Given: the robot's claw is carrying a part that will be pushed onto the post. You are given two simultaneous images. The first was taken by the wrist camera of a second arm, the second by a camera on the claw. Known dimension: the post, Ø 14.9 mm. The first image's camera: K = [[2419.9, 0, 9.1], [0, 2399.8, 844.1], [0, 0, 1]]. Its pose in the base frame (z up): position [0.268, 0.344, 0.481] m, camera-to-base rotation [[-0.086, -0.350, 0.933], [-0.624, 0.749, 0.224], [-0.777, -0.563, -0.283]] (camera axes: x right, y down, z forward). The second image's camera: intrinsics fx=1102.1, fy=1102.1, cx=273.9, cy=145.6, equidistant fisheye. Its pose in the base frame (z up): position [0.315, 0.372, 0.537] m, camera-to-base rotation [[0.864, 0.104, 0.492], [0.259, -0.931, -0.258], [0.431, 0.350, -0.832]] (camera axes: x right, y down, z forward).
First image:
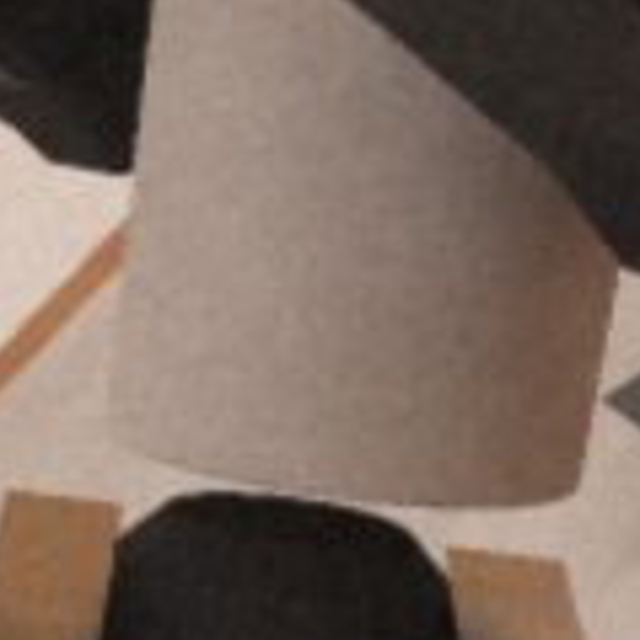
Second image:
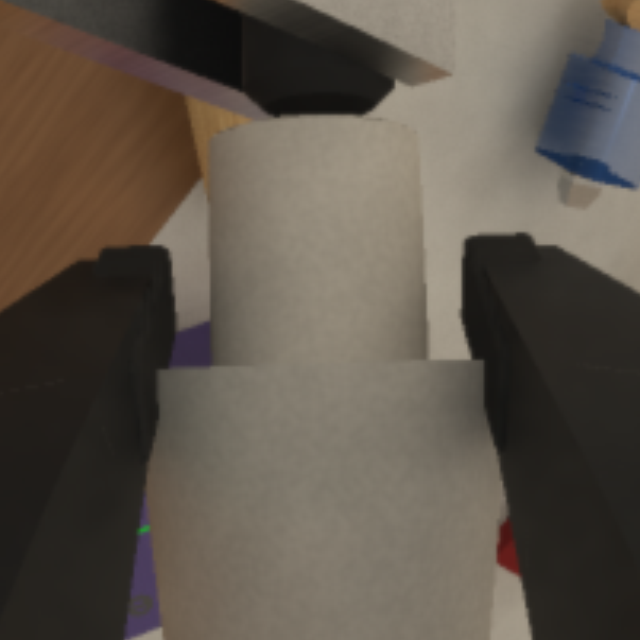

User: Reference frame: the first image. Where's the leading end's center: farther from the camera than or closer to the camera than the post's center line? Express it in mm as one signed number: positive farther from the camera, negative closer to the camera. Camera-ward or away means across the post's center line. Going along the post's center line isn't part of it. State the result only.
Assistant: 1
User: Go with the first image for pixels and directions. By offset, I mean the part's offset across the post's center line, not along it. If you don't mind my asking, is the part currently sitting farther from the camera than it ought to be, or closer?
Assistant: farther
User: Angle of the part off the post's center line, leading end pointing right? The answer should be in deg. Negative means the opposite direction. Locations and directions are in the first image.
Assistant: 0
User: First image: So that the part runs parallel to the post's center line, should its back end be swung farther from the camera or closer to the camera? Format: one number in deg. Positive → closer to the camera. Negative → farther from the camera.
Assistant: 0
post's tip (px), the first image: (288, 518)
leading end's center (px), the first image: (338, 458)
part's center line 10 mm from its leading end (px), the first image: (374, 224)
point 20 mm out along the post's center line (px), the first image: (358, 41)
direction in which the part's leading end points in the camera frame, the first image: [-0.11, 0.94, 0.33]
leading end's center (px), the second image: (313, 140)
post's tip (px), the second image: (319, 107)
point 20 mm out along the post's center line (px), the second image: (326, 315)
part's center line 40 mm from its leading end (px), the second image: (325, 554)
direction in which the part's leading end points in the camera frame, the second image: [-0.02, -0.97, 0.23]
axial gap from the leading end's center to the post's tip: 3 mm
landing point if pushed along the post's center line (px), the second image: (312, 112)
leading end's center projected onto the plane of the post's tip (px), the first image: (329, 520)
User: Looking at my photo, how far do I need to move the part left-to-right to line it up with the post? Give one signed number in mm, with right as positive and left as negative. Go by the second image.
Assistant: +1 mm
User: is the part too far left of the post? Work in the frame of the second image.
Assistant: yes
